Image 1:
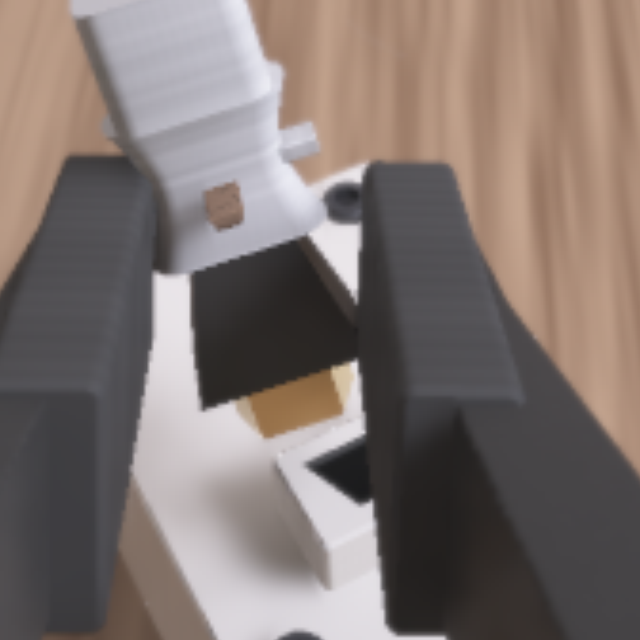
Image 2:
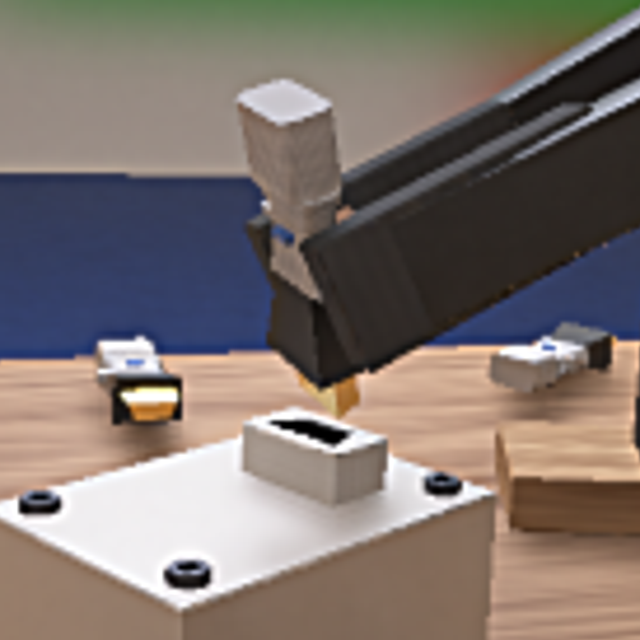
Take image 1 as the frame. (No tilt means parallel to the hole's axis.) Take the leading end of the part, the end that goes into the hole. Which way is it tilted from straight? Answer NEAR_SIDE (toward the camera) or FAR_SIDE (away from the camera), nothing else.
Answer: NEAR_SIDE
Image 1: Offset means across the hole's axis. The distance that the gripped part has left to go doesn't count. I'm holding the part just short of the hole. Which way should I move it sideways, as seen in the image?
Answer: Right.
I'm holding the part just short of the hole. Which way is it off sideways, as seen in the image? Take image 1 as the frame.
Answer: Left.
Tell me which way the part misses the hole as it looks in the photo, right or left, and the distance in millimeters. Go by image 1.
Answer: Left, 7 millimeters
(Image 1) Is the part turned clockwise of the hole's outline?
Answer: Yes.
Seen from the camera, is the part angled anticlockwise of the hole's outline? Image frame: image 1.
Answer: No
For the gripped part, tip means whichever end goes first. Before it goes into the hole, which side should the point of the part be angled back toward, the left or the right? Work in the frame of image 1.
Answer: It should be angled back toward the left.
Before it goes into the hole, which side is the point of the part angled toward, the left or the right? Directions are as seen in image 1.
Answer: It's angled toward the right.
